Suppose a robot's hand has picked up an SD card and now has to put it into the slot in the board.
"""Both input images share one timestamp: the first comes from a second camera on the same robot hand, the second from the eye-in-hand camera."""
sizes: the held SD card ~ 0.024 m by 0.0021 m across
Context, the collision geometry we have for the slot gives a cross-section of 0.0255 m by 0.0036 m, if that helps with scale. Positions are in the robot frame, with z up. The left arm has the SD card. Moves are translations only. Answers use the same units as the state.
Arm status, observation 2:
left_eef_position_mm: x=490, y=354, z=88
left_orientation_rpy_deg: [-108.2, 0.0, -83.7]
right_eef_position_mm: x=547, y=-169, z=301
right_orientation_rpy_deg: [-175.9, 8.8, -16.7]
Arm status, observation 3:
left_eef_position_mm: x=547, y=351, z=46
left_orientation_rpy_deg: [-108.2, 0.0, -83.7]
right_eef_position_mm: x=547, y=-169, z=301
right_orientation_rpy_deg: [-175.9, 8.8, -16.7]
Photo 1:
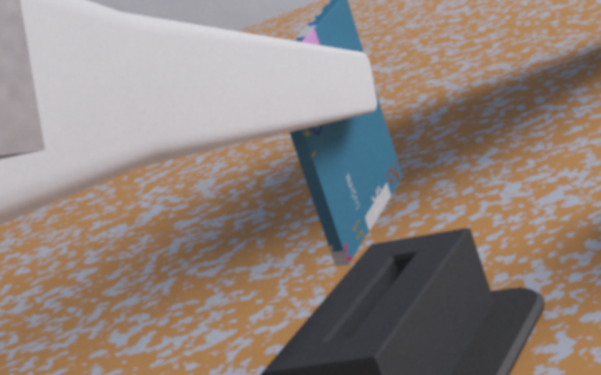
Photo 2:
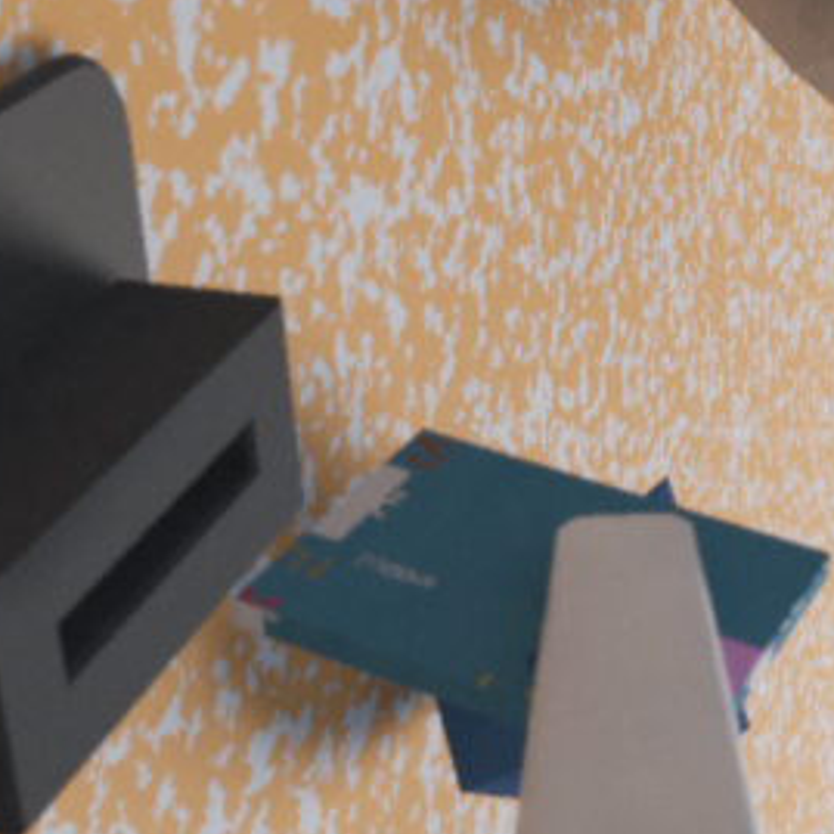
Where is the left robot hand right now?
x=547, y=351, z=46

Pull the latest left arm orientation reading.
[-108.2, 0.0, -83.7]

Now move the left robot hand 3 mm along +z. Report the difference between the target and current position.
x=0, y=0, z=3

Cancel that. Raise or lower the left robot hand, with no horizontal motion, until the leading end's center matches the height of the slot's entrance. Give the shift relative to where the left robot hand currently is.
x=0, y=0, z=-9
